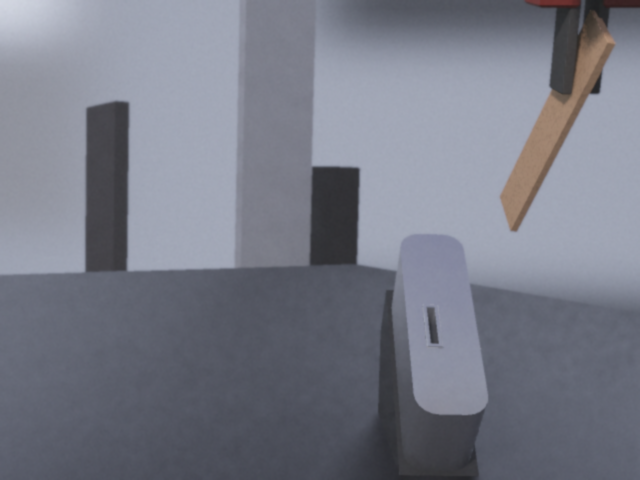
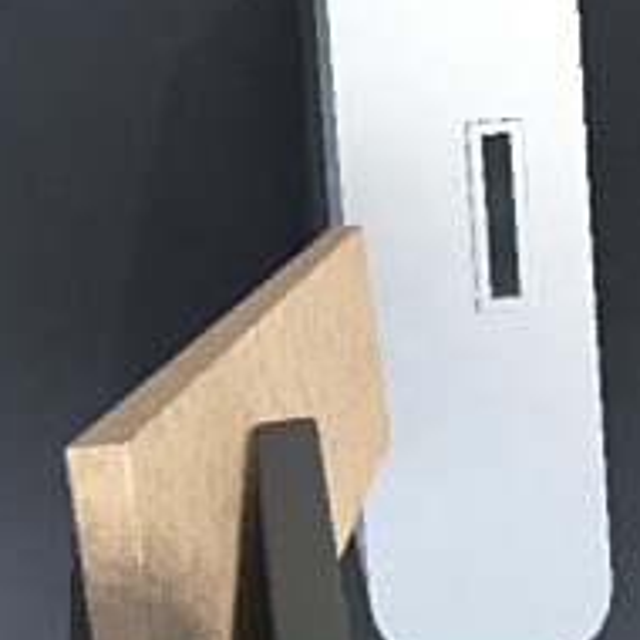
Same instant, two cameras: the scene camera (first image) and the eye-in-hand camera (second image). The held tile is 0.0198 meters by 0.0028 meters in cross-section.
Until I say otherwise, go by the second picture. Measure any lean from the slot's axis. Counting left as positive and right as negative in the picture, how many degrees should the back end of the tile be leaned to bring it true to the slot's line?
-10°
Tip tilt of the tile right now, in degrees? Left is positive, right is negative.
-10°
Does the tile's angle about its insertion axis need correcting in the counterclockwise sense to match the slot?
No.
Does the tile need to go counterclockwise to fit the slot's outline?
No
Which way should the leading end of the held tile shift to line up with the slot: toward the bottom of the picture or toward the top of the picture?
up
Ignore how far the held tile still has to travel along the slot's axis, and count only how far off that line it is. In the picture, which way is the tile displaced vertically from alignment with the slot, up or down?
Down
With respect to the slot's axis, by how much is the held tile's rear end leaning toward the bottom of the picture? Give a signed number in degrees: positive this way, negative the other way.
+1
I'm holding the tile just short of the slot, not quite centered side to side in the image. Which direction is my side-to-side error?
Leftward.
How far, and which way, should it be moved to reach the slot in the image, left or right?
21.5 mm right
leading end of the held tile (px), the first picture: x=507, y=214
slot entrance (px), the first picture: x=432, y=324
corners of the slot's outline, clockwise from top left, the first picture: x=426, y=306, x=434, y=307, x=439, y=343, x=430, y=343
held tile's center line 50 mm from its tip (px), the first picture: x=559, y=113
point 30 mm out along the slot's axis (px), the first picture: x=442, y=279
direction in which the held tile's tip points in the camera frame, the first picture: [-0.22, 0.70, 0.68]
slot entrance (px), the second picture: x=501, y=215
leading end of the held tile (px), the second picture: x=362, y=334
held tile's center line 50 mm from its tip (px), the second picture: x=267, y=470
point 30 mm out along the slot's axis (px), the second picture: x=539, y=238
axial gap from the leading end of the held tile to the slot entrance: 64.5 mm
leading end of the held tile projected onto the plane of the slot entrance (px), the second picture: x=330, y=258
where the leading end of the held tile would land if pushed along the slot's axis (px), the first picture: x=480, y=319
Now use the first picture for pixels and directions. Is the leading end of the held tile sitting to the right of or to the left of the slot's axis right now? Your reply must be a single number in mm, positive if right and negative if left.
+19.9
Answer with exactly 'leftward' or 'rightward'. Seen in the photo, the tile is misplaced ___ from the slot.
rightward
